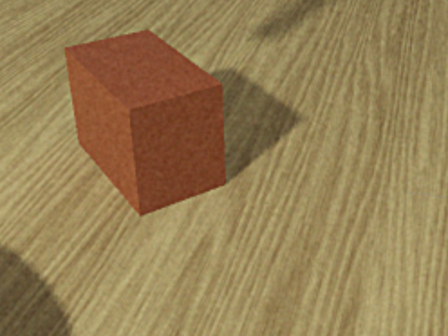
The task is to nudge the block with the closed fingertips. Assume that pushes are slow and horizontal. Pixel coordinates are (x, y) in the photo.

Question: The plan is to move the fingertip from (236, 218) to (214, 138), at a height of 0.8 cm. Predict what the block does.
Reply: It slides, and turns counterclockwise by about 40° (seen from above).
